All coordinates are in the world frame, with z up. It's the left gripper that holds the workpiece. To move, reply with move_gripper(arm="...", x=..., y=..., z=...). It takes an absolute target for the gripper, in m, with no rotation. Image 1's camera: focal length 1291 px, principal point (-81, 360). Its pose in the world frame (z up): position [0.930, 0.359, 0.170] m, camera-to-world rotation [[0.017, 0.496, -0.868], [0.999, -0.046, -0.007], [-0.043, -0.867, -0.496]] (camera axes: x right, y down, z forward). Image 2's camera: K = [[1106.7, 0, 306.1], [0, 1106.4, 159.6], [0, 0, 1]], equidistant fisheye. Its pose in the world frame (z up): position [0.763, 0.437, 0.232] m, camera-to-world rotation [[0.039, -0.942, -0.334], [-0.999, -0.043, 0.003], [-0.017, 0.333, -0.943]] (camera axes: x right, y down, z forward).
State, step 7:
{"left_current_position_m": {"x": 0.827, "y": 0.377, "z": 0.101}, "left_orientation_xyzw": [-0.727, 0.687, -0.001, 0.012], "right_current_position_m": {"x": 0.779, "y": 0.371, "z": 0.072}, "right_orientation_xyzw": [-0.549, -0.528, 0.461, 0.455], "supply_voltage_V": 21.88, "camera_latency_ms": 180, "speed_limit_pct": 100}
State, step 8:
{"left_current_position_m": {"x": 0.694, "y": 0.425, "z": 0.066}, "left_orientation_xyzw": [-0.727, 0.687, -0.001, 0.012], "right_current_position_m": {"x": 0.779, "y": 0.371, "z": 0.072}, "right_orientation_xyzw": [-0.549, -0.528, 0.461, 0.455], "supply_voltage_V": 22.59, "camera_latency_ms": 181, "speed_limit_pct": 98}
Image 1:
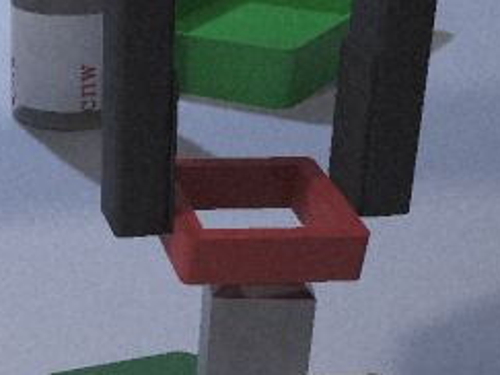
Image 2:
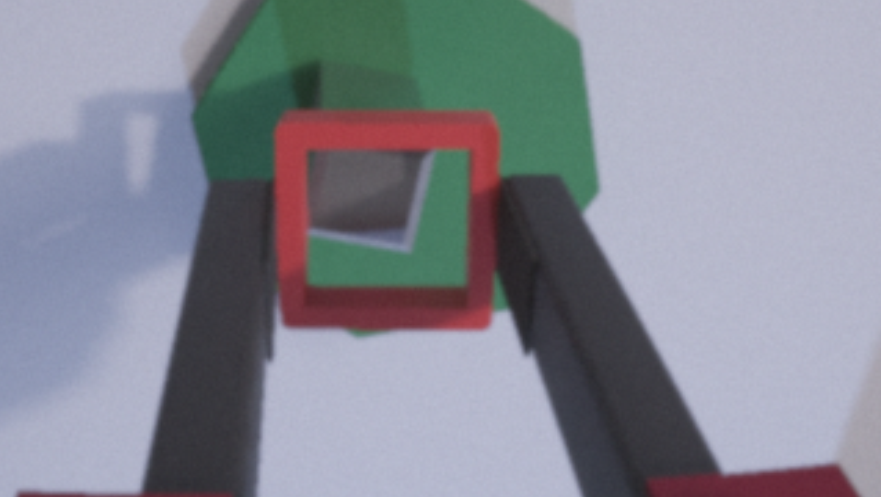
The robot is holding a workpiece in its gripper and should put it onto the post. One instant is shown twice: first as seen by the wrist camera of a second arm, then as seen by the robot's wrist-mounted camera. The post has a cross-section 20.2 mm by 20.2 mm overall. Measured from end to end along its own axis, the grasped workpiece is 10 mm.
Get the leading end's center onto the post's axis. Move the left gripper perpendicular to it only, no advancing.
move_gripper(arm="left", x=0.694, y=0.428, z=0.066)

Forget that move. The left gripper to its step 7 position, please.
move_gripper(arm="left", x=0.827, y=0.377, z=0.101)
